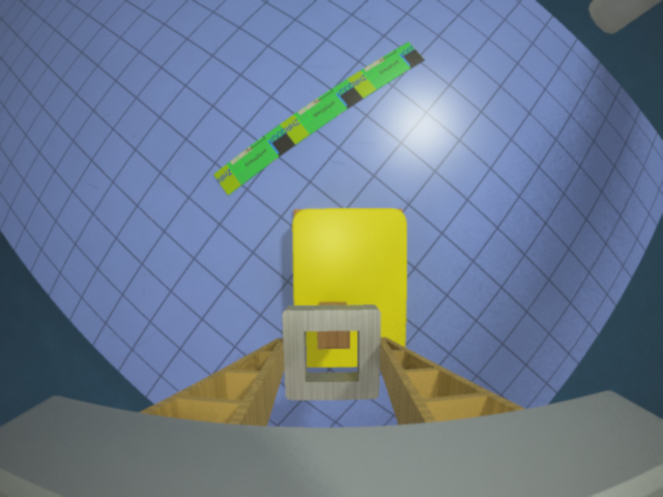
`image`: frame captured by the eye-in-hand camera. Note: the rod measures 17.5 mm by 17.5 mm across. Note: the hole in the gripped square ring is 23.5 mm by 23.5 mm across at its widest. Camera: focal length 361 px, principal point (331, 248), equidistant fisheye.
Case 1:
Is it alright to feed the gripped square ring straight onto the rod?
Yes. It's lined up and straight, so guide it straight on.
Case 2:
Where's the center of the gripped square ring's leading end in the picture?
(331, 348)
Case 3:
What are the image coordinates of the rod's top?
(333, 334)
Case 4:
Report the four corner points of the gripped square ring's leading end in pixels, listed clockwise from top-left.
(285, 305), (377, 304), (375, 388), (288, 389)
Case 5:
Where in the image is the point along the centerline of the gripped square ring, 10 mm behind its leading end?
(332, 355)
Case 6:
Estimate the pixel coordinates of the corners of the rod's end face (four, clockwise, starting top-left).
(320, 321), (347, 321), (347, 346), (320, 347)
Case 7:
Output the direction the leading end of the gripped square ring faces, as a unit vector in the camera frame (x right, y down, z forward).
[0.00, -0.03, 1.00]
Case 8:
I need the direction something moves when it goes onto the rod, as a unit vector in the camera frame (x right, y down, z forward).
[0.00, -0.03, 1.00]
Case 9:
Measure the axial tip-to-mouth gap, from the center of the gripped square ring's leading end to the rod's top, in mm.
24.3
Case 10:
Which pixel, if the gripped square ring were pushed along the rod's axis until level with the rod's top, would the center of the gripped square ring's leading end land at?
(331, 335)
